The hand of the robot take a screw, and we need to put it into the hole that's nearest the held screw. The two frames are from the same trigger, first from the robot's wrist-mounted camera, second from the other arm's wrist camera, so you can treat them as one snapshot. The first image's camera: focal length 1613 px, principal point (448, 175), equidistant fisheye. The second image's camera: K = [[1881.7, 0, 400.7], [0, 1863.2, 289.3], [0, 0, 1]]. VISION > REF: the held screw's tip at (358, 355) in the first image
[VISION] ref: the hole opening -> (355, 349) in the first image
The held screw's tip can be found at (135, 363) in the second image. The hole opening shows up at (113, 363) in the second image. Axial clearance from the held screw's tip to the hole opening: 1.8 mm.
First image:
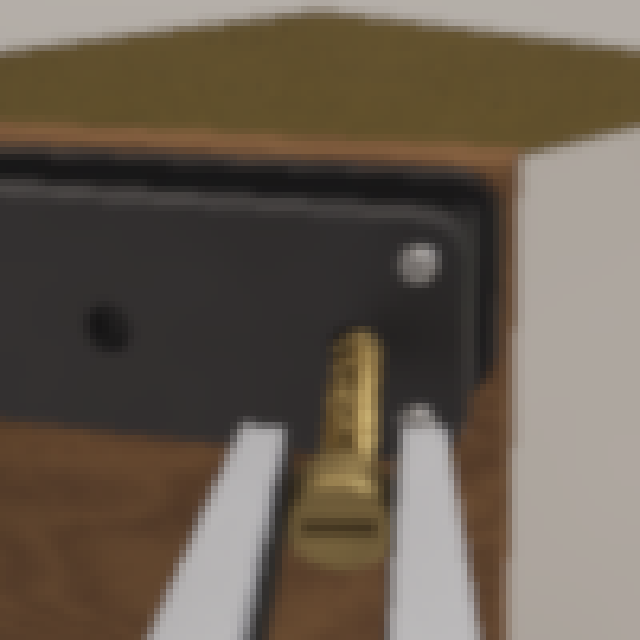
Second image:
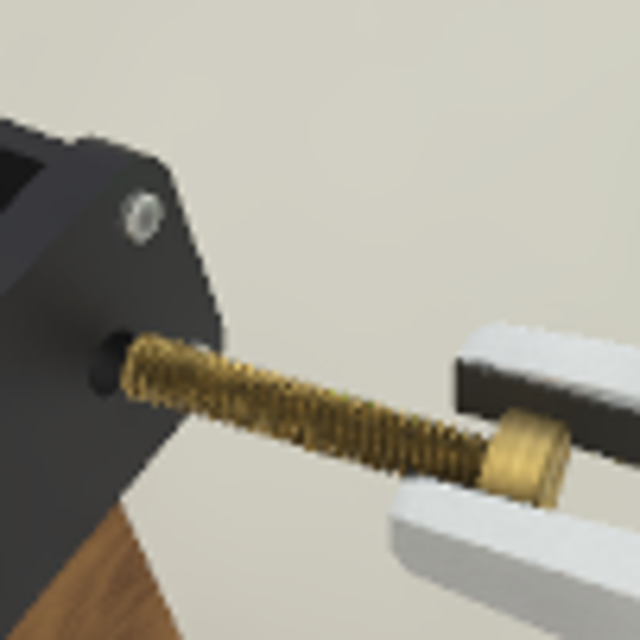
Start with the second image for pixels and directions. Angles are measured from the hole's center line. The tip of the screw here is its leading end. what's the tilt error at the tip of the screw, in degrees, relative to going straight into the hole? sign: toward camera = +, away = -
+11.9°
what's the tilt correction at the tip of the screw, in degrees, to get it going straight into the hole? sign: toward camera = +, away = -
-11.9°
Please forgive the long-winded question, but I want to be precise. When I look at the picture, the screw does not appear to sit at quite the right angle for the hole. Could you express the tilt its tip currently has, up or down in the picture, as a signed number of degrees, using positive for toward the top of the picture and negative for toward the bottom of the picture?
-5.8°
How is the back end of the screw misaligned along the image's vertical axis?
Tilted up
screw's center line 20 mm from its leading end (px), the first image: (349, 436)
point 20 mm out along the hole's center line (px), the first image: (312, 405)
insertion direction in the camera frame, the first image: [0.19, -0.22, 0.96]
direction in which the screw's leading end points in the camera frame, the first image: [0.00, -0.35, 0.94]
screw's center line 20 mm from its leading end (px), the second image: (345, 427)
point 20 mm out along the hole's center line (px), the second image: (297, 442)
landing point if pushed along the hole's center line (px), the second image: (119, 356)
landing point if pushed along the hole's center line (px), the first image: (362, 350)
